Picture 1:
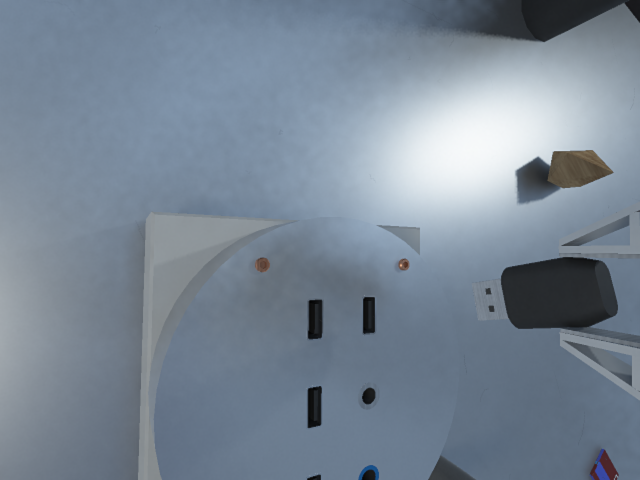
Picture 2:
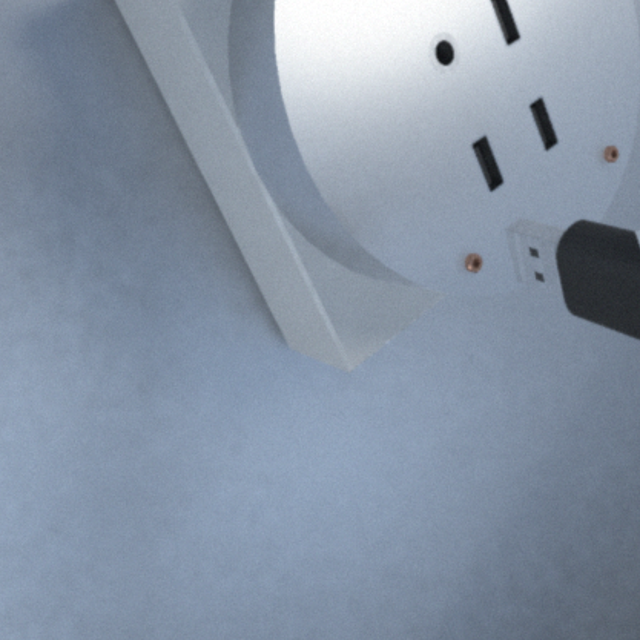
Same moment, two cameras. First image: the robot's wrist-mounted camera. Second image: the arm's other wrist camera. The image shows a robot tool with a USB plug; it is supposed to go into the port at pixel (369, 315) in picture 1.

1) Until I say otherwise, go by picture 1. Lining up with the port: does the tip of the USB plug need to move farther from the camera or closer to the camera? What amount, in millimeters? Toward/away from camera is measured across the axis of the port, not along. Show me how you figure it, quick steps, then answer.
Picture 1: tip at (478, 301), port at (369, 315)
Picture 2: tip at (518, 250), port at (488, 163)
Let g be the gap along the axis, d the offset away from picture 1's camera, and s the offset downward in picture 1
s ≈ -10.8 mm
In picture 1 it looks 33.2 mm out along the axis: 0.59 g + 0.8 d + 0.05 s = 33.2
In picture 2 it looks 4.6 mm out along the axis: 0.73 g - 0.67 d - 0.17 s = 4.6
Solving: g = 25.3 mm, d = 23.5 mm
=> 23.5 mm closer
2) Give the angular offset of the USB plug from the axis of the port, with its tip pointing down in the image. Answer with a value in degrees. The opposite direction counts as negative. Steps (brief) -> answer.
Tip at (478, 301)
30 mm back along its center line: (578, 290)
If it were straight, that would be at (578, 313)
The difference has a component of 23.0 px up in the image
At about 3.94 px/mm, that's 23.0 / 3.94 = 5.8 mm
Its tail end leans asin(5.8 / 30) = 11° that way, so its tip points down in the image
=> +11
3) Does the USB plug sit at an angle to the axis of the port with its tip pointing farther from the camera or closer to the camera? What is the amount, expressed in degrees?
0°
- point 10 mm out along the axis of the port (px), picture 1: (387, 319)
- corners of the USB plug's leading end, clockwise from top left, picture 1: (470, 282), (479, 282), (486, 319), (477, 320)
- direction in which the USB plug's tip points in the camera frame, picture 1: [-0.50, 0.22, 0.84]
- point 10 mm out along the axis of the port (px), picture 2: (523, 161)
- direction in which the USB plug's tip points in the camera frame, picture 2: [-0.48, -0.20, 0.85]
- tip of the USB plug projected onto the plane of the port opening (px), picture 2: (424, 241)
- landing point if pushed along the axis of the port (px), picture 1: (423, 294)
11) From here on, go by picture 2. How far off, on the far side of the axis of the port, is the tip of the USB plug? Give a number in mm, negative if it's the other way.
-18.8
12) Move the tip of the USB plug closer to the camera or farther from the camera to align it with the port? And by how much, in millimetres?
18.8 mm farther
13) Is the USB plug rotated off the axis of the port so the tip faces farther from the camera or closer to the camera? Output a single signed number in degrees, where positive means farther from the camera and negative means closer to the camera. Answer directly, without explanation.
-3
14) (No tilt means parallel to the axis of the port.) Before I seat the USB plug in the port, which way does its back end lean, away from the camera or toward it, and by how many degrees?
Away from the camera, by 3 degrees.
